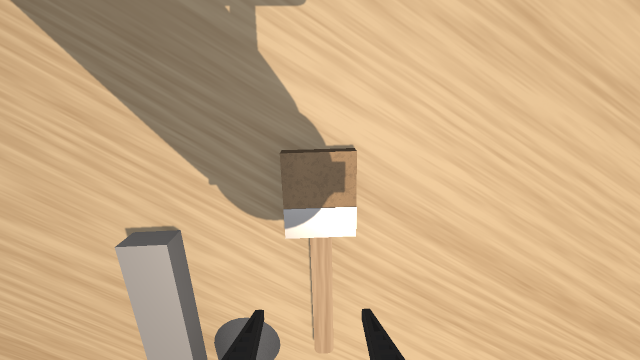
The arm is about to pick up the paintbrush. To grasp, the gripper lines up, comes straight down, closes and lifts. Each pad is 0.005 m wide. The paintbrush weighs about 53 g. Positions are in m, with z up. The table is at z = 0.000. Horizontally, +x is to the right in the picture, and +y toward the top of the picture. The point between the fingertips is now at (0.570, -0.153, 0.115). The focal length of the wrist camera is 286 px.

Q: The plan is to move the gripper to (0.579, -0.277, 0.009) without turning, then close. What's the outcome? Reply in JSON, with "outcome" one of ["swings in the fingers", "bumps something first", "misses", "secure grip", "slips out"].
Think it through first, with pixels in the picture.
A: Open fingertips: (299, 336) and (346, 335)
Their height above the table: 0.009 m
Way in: clear.
The fingers overlap it by 0.003 m from their tips.
Width at the pads: 0.017 m
Once gripped, the pads press on it head-on.
Weight: about 53 g
Center of mass: (320, 235), 0.105 m horizontally from the middle of where it's gripped
The pads can hold that.
Answer: {"outcome": "secure grip"}

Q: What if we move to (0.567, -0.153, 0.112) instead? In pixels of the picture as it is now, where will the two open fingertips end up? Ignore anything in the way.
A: (258, 309) and (353, 308)

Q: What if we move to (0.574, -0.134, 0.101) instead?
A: (273, 262) and (365, 261)

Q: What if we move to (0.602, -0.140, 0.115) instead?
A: (334, 289) and (433, 288)

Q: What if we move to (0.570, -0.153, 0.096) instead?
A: (270, 287) and (355, 286)
